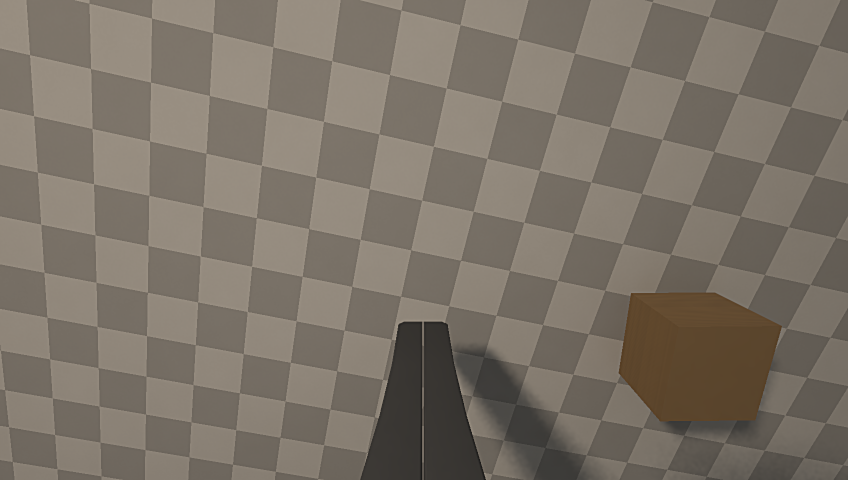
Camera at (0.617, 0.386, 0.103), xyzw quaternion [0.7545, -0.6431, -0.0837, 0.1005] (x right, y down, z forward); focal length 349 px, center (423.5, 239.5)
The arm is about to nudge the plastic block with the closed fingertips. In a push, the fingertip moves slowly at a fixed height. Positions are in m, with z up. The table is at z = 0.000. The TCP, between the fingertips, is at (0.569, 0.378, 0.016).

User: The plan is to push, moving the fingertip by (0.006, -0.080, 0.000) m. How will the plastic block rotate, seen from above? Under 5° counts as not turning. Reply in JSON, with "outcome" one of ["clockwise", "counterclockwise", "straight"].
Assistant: {"outcome": "clockwise"}

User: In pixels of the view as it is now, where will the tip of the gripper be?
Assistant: (704, 346)

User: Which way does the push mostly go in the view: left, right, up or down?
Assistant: right

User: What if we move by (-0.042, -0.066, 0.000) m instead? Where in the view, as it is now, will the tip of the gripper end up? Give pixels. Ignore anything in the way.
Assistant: (608, 474)

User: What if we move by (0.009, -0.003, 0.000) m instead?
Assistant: (440, 299)

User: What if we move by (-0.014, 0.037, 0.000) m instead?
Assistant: (286, 351)

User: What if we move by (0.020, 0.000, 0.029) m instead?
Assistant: (440, 308)

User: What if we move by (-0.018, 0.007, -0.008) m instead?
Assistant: (390, 362)

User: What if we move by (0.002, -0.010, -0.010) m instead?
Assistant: (457, 311)

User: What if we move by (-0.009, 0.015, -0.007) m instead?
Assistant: (369, 335)
